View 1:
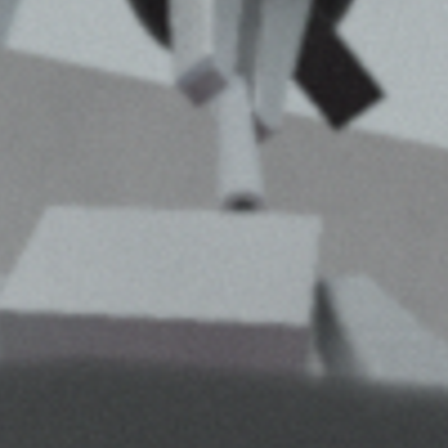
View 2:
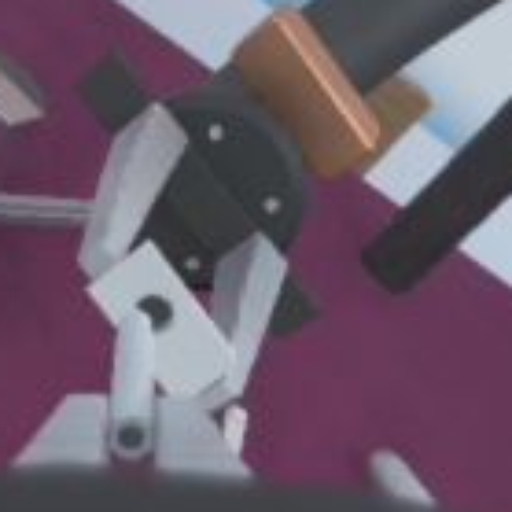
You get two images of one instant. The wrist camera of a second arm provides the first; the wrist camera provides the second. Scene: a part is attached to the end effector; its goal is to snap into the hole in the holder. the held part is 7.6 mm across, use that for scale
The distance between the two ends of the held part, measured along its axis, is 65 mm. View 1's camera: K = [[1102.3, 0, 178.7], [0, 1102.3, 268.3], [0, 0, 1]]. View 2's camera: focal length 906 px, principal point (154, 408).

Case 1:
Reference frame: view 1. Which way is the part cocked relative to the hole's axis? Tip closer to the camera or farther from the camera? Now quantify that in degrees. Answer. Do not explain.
6° closer
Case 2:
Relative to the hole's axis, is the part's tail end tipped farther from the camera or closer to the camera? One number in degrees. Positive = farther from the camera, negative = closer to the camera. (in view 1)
6
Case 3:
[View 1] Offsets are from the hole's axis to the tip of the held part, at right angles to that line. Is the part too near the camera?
No
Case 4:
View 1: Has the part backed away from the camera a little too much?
Yes
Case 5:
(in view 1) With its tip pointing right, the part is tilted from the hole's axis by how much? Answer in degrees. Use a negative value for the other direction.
7
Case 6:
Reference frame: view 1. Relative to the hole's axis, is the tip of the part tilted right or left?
Right
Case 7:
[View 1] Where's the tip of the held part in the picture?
(242, 211)
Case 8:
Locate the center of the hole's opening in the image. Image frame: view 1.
(210, 271)
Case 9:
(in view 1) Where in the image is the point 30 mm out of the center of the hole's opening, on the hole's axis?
(234, 179)
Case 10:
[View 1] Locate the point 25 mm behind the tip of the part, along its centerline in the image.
(237, 157)
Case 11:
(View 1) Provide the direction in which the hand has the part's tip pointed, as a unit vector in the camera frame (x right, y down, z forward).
[-0.01, 0.45, -0.89]
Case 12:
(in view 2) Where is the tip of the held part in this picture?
(134, 325)
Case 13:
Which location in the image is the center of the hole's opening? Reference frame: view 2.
(152, 314)
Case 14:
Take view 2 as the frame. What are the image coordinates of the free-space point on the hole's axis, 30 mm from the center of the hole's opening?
(149, 328)
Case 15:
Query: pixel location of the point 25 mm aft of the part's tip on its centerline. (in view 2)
(133, 359)
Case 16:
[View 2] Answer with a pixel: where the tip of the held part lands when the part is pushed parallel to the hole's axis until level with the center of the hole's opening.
(139, 315)
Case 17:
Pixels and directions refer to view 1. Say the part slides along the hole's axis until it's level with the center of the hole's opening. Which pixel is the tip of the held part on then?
(225, 288)
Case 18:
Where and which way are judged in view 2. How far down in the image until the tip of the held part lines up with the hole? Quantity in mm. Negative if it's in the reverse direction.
-0.1
